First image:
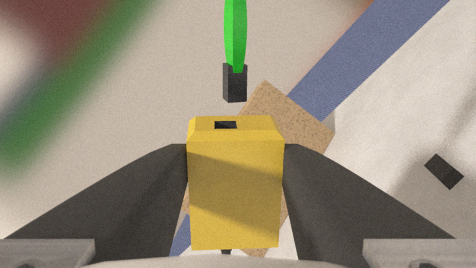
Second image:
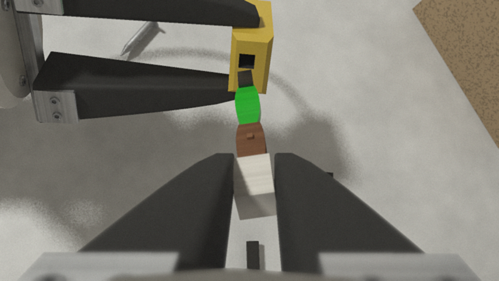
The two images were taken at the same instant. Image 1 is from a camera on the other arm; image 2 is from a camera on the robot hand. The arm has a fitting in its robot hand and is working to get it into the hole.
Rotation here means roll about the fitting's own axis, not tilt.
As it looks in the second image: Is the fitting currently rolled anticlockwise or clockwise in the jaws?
anticlockwise
